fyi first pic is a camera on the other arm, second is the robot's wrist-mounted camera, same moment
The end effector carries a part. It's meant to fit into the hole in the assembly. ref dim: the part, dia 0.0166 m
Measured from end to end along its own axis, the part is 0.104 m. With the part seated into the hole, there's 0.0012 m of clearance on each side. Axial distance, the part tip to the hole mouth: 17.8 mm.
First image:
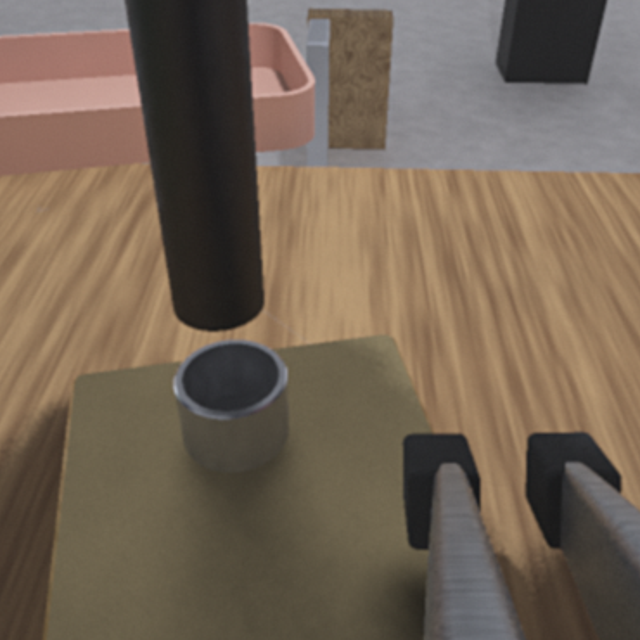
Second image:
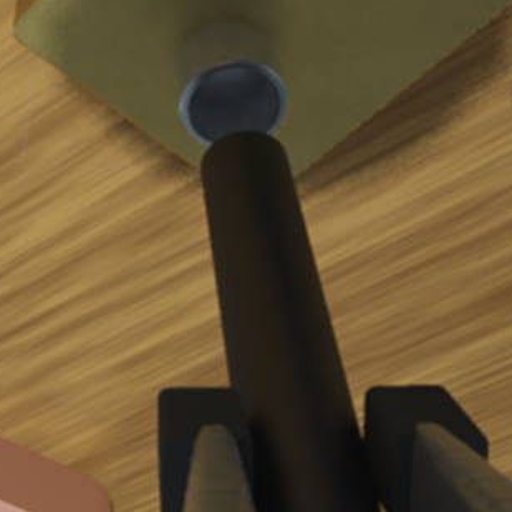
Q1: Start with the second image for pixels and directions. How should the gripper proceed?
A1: Move the part 0.11 cm to the near side. Then slide it straight in.
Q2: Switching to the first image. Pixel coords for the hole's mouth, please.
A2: [230, 375]
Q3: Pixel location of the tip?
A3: [219, 302]
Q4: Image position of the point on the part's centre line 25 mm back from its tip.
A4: [206, 180]
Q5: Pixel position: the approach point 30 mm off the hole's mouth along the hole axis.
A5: [218, 249]
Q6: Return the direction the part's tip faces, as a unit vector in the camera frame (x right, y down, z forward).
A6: [-0.02, 0.80, 0.60]
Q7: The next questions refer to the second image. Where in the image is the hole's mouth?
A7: [234, 108]
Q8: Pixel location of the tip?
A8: [244, 166]
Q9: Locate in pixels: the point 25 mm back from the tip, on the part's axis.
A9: [262, 257]
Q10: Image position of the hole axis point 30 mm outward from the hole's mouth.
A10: [253, 202]
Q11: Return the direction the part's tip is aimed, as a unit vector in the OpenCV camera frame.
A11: [0.00, -0.63, 0.77]
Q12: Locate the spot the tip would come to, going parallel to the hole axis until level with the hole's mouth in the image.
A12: [233, 113]
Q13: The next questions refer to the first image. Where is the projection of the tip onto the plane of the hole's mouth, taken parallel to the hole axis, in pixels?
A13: [226, 372]
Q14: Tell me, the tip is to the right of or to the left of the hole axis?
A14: left
